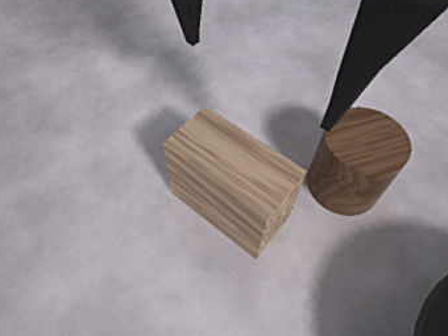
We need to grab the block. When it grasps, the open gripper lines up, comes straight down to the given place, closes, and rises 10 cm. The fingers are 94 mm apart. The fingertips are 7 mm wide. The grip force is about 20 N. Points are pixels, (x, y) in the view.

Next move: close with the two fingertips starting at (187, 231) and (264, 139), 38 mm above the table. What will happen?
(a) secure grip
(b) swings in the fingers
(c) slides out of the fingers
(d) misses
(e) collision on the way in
a
